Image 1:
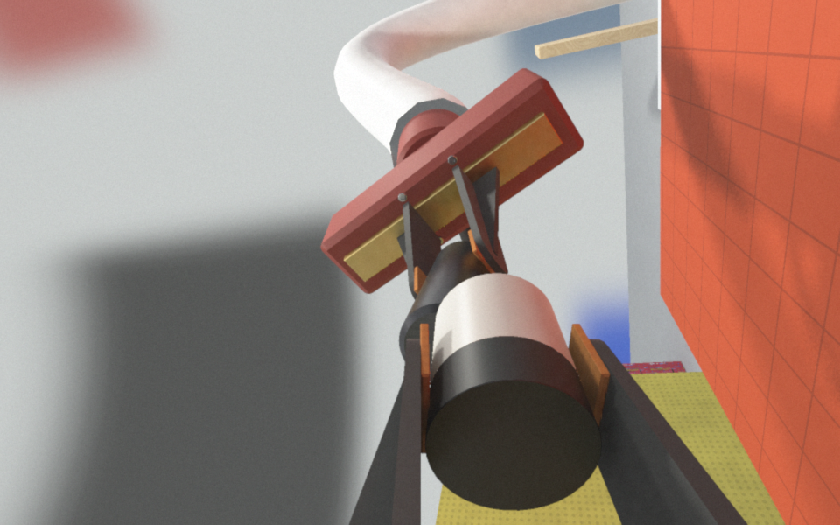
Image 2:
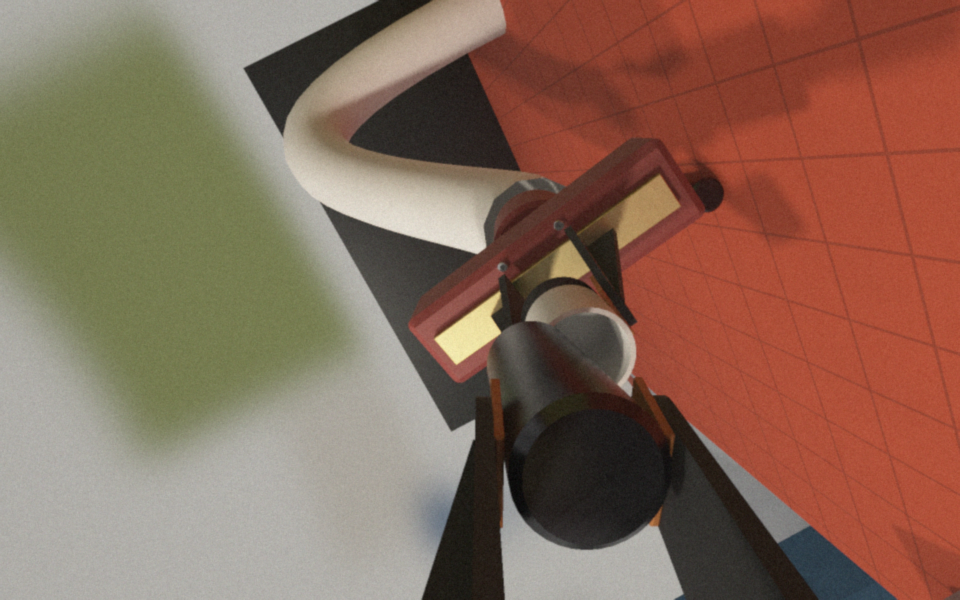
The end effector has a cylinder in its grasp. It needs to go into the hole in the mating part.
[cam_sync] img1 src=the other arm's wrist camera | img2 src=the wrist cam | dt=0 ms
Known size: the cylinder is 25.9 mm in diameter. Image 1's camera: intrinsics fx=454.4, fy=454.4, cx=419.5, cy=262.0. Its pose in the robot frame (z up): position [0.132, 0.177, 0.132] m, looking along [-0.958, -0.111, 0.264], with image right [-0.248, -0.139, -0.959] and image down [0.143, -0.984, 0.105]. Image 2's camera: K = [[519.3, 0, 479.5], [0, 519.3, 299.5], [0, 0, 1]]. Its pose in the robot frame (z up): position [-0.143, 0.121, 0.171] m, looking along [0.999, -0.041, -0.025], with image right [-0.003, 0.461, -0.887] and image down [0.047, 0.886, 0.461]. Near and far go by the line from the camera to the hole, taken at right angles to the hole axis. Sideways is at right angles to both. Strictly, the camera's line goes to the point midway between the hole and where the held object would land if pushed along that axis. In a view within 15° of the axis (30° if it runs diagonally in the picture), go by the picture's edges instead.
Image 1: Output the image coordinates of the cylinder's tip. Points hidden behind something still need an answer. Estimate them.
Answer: (441, 348)
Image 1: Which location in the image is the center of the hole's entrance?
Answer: (494, 327)
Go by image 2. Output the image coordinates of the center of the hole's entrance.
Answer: (585, 356)
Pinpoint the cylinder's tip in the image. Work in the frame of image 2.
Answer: (530, 363)
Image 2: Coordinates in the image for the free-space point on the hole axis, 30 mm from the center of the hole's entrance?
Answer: (611, 400)
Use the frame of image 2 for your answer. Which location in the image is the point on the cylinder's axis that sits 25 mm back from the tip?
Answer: (543, 387)
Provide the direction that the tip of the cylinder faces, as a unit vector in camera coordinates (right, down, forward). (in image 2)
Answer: [-0.03, -0.11, 0.99]
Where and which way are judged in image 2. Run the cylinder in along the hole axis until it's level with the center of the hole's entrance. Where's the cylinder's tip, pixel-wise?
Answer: (528, 357)
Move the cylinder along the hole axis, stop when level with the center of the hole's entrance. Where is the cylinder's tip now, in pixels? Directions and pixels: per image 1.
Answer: (441, 358)
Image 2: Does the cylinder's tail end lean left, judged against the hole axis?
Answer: no
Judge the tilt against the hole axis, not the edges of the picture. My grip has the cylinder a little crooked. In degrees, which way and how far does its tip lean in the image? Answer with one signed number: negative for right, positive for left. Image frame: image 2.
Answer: 4°
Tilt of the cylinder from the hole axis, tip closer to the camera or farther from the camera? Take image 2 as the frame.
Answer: farther
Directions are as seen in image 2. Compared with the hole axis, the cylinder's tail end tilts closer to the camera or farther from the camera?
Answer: closer
